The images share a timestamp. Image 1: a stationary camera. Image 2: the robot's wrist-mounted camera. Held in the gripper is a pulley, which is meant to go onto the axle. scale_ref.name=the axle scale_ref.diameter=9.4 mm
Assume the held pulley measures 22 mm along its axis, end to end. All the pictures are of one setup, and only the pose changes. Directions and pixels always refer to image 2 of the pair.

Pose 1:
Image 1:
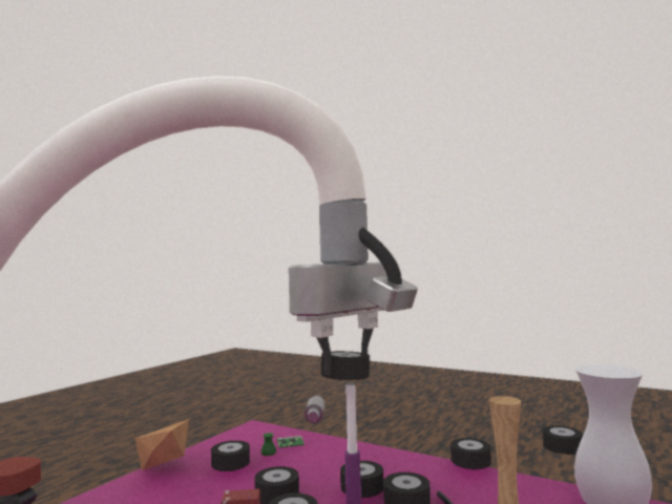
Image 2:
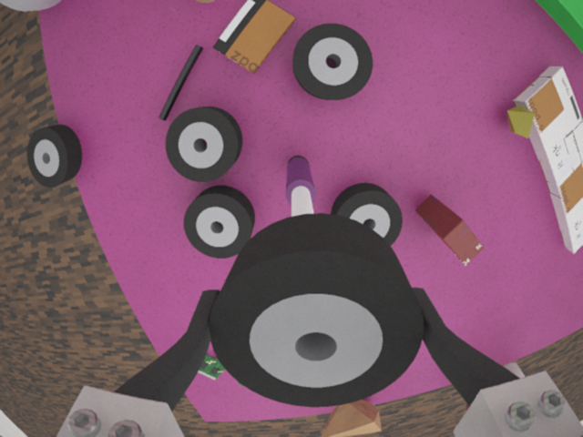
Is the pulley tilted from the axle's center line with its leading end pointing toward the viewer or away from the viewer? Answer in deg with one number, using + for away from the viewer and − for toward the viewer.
+1.4
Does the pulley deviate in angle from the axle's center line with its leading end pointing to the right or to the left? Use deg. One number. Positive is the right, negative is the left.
+4.2
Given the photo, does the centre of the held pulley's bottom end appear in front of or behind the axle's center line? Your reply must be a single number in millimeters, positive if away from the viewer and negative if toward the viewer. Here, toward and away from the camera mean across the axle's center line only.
+5.4
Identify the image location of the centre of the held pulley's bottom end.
[316, 294]

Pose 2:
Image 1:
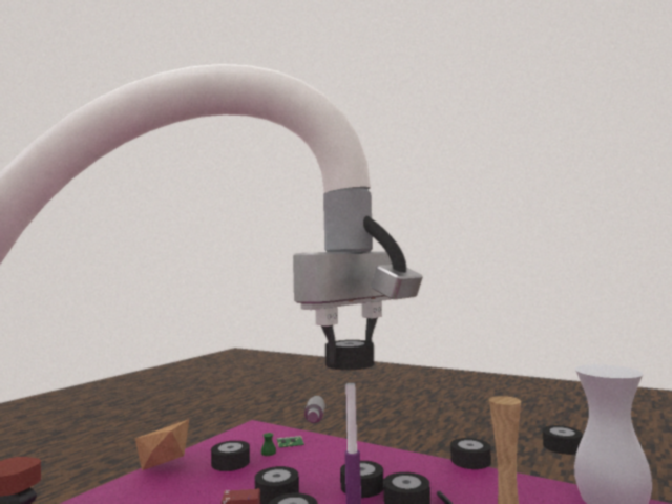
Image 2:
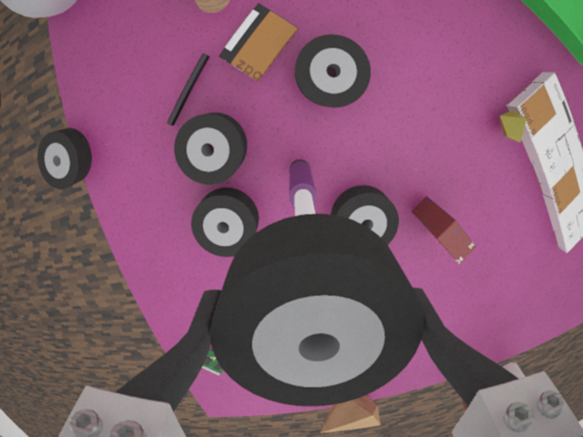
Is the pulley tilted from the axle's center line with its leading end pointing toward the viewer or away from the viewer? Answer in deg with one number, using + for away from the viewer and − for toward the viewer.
0.0
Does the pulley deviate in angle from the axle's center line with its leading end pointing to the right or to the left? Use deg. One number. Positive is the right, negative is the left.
0.0
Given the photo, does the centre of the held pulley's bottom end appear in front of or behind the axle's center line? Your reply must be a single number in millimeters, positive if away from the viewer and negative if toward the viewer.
0.0
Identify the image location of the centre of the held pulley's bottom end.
[313, 294]

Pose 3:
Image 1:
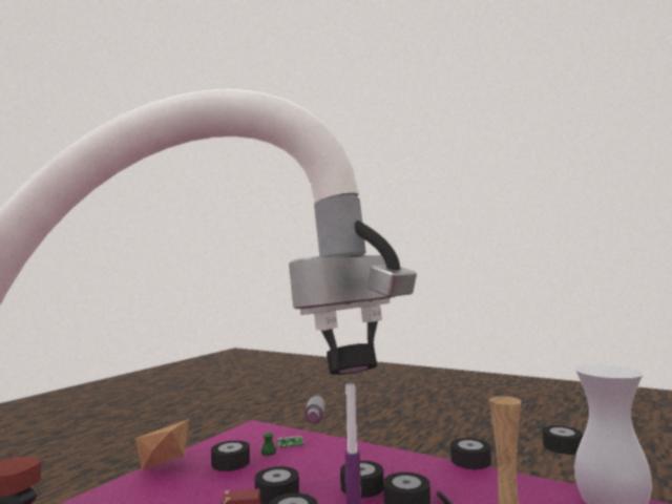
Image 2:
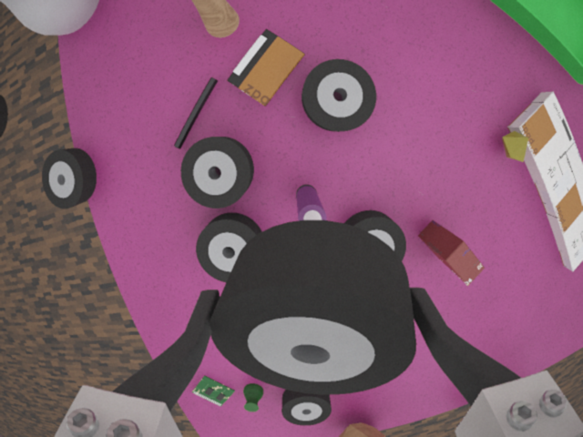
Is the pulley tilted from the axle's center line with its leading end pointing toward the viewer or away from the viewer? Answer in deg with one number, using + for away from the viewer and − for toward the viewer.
-17.6
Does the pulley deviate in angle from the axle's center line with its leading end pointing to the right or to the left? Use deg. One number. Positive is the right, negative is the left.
+13.6
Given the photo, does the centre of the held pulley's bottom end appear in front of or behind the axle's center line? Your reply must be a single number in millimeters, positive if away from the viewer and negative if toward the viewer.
-2.6
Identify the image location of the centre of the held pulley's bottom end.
[319, 290]

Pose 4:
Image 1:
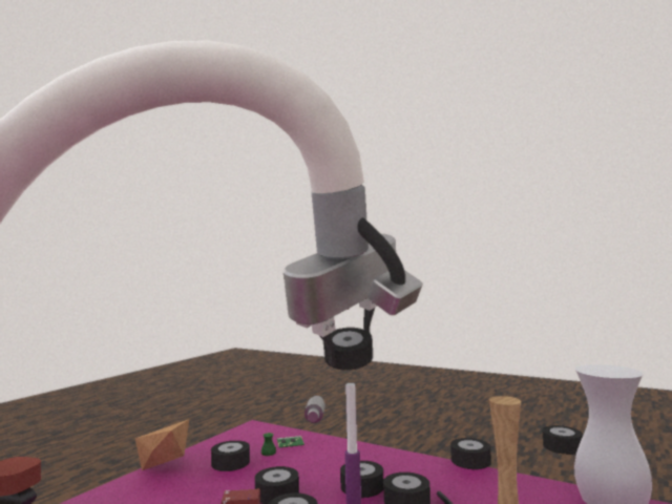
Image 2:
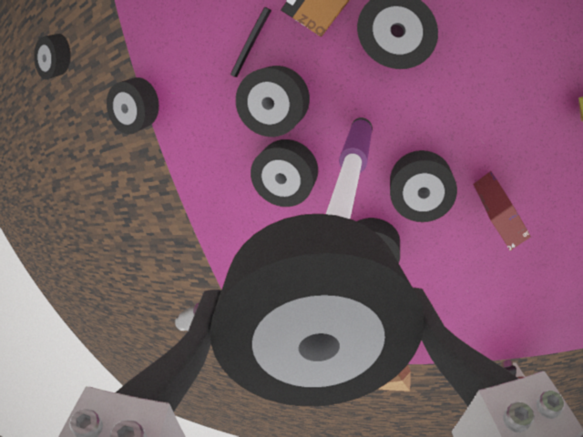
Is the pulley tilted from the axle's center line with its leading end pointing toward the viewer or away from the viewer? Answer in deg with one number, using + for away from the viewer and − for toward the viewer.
+14.2
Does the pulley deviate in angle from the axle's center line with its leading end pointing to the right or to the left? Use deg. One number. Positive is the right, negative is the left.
-13.5
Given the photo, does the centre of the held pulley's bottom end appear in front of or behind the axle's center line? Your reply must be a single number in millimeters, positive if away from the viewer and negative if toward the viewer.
+1.6
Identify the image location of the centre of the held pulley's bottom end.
[313, 294]
